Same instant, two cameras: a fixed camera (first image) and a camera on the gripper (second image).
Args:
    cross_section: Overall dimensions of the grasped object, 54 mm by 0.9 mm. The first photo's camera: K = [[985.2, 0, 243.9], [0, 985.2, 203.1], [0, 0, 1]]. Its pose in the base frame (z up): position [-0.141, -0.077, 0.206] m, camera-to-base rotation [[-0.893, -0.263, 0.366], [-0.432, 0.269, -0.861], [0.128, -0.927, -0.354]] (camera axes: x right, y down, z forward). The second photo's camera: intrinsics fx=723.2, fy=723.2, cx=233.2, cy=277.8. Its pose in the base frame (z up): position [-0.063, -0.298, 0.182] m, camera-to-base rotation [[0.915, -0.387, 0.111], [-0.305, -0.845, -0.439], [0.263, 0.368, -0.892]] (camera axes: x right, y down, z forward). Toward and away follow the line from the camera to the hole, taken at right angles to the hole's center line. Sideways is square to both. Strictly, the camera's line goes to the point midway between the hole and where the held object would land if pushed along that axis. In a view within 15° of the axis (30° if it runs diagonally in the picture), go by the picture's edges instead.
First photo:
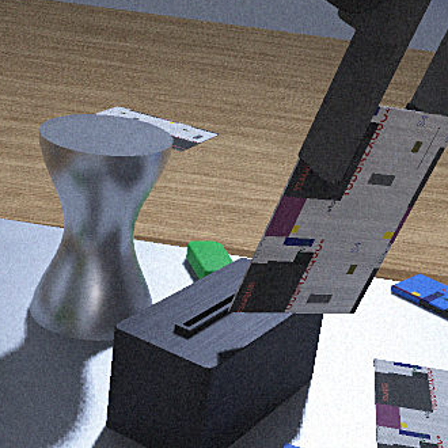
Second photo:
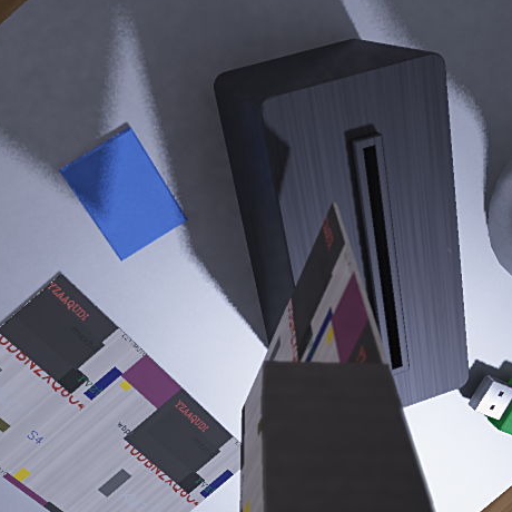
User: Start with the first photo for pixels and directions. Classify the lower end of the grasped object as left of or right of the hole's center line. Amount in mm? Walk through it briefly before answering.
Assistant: Tip at (293, 312), hole at (229, 299)
Gap along the axis ≈ 3.9 mm
Pushed straight in, it lands at (291, 322)
Its miss has a component of 65.0 px right
Scale that way ≈ 2.75 px/mm
Offset = 65.0 / 2.75 = 23.6 mm
=> 23.6 mm right

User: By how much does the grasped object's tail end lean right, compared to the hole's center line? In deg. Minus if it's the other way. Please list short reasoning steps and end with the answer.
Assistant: Tip at (293, 312)
50 mm back along its center line: (350, 200)
If it were straight, that would be at (314, 181)
The difference has a component of 37.1 px right
At about 2.99 px/mm, that's 37.1 / 2.99 = 12.4 mm
Its tail end leans asin(12.4 / 50) = 14° that way, so its tip points left
=> 14

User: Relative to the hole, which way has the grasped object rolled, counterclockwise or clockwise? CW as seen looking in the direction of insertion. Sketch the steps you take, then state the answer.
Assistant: Across its tip, its midline runs from (231, 311) to (350, 313)
Matched to the hole, that would run from (255, 338) to (326, 289)
So it's rolled about 31° clockwise
=> clockwise

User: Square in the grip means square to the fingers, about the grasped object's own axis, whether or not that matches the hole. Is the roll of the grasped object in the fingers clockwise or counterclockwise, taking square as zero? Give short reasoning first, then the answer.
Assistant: Across its tip, its midline runs from (231, 311) to (350, 313)
Square in the fingers, that would run from (243, 328) to (337, 298)
So it's rolled about 19° clockwise
=> clockwise

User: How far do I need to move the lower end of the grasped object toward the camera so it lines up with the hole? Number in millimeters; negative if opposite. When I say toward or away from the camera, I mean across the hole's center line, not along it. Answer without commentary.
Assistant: -10.2

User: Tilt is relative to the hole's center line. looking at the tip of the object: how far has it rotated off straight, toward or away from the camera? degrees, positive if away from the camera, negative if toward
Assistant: +9°
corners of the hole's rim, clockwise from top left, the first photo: (181, 324), (264, 276), (270, 278), (188, 327)
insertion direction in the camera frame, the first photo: [-0.13, 0.93, 0.35]
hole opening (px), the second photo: (384, 265)
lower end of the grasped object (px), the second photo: (285, 313)
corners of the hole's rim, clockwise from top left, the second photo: (362, 148), (375, 144), (402, 366), (391, 370)
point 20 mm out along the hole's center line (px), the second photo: (428, 300)
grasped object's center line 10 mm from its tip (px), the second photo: (287, 336)
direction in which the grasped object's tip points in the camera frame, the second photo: [0.02, -0.42, 0.91]
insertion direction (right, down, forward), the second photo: [-0.26, -0.37, 0.89]
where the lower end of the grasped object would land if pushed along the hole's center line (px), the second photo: (279, 306)

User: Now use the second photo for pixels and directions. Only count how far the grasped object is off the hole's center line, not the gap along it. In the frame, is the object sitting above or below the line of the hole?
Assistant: Below
